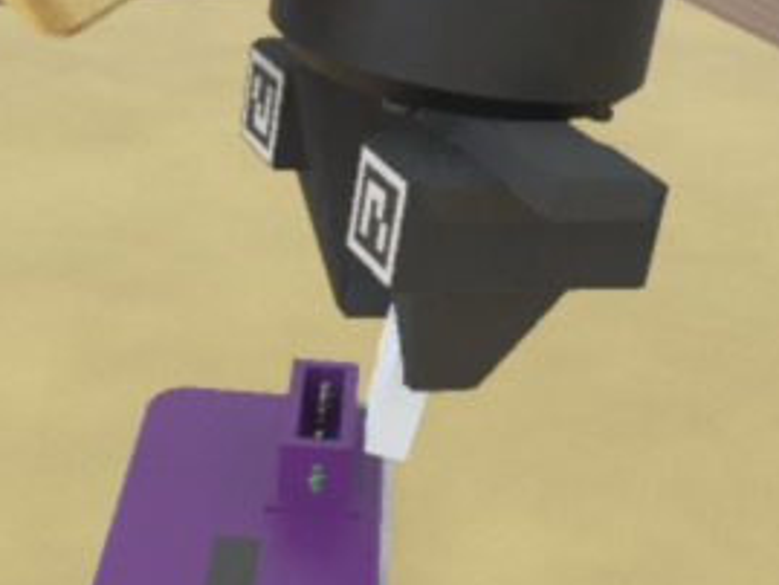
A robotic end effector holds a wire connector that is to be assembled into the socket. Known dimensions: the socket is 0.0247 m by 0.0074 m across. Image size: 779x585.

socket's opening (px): (321, 401)
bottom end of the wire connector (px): (385, 425)
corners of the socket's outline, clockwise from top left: (305, 365), (346, 368), (339, 440), (295, 437)
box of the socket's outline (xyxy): [295, 365, 346, 440]
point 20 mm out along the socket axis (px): (329, 300)
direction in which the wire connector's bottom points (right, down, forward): [-0.29, 0.89, 0.34]
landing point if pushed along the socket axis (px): (384, 437)

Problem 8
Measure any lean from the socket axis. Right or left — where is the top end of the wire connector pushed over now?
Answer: It is pushed over to the right.

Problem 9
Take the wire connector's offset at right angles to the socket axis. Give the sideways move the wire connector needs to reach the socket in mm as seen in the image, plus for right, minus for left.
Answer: -11.2 mm

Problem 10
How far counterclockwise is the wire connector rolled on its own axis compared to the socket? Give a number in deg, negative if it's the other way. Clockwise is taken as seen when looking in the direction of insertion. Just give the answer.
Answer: 0

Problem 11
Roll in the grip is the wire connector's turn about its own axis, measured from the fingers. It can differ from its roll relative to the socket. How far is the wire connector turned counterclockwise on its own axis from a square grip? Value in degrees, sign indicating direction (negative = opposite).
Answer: -24

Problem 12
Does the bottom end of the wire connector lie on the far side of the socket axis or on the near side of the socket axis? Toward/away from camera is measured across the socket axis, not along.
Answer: near side

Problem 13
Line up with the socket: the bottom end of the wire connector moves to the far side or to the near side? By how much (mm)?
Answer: far side, 10.2 mm

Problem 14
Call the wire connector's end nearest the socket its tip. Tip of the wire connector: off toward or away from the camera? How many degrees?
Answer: Toward, 5°

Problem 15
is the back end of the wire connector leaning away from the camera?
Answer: yes
